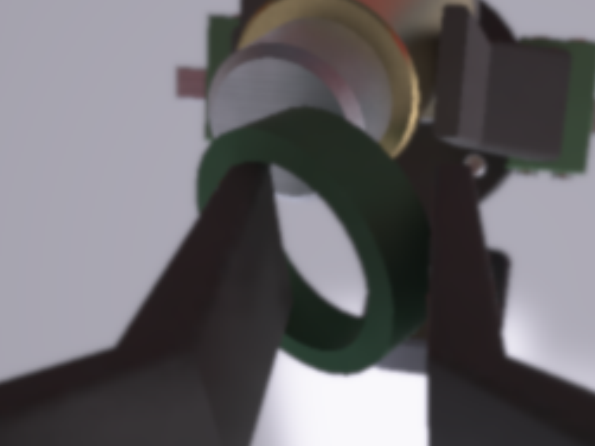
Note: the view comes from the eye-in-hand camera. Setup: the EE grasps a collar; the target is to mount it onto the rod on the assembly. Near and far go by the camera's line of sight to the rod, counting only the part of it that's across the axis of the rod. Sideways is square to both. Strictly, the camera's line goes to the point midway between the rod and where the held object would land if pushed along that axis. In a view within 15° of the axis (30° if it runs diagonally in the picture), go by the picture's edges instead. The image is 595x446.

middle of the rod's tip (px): [281, 131]
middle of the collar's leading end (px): [337, 231]
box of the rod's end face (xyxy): [214, 58, 350, 196]
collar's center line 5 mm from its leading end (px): [306, 249]
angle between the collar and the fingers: 35°
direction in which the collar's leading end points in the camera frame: [0.58, -0.46, 0.67]
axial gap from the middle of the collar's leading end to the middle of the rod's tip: 11.8 mm
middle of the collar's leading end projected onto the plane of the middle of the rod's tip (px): [366, 188]
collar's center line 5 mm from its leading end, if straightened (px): [323, 253]
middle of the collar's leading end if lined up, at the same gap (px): [241, 169]
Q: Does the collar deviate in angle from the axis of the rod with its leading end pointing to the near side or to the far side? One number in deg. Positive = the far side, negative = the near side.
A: -17
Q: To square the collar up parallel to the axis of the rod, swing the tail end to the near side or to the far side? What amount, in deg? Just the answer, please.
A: 17° to the near side
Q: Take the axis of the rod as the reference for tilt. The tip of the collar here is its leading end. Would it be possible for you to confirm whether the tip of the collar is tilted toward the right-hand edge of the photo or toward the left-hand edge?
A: It is tilted toward the right-hand edge.
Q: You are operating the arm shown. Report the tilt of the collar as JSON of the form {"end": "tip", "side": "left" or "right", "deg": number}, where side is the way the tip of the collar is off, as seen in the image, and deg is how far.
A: {"end": "tip", "side": "right", "deg": 18}
